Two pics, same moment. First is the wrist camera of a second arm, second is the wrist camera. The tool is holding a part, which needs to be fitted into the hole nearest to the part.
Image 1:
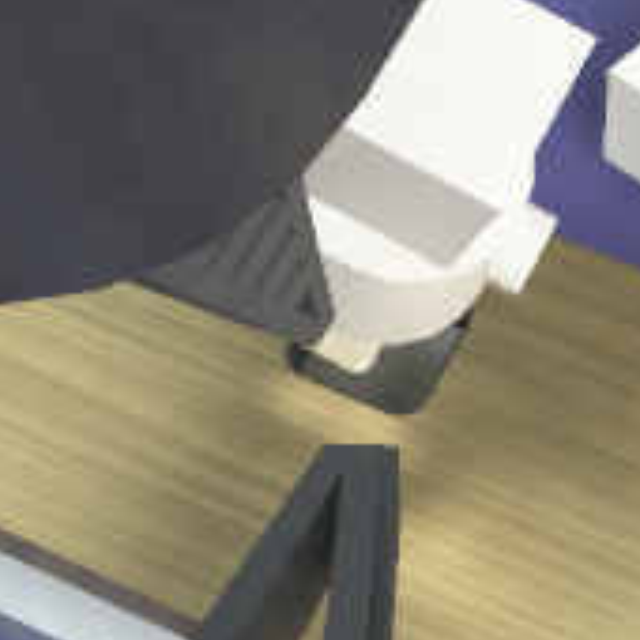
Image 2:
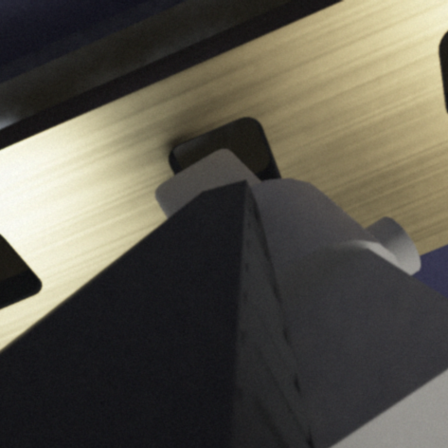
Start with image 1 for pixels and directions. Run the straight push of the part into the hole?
Not yet. Tilt the part's tail end 11.0 deg to the left and 8.6 deg away from the viewer, pivoting on its tip. Move the part 4.0 mm to the right and 2.4 mm toward the viewer. Then slide it straight in.

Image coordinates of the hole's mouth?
(379, 331)

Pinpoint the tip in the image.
(335, 294)

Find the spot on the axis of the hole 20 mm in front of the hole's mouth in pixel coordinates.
(369, 232)

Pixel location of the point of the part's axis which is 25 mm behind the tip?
(374, 194)

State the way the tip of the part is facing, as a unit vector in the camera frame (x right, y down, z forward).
[-0.20, 0.43, 0.88]

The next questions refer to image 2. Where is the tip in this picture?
(205, 199)

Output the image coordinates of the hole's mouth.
(227, 171)

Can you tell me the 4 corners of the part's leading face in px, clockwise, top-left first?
(152, 188), (225, 145), (252, 208), (186, 248)

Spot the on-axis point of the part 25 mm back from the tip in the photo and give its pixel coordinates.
(277, 288)

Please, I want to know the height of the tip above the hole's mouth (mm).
4.5

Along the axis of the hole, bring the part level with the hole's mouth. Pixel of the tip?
(201, 183)

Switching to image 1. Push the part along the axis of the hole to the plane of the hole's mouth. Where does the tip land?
(338, 315)

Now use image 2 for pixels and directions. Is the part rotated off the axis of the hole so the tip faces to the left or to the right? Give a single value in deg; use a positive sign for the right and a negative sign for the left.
-13.9

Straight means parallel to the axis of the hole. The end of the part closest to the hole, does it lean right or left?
It leans left.

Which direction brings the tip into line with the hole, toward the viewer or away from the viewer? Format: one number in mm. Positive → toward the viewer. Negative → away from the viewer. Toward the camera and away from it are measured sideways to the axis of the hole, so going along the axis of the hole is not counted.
0.8
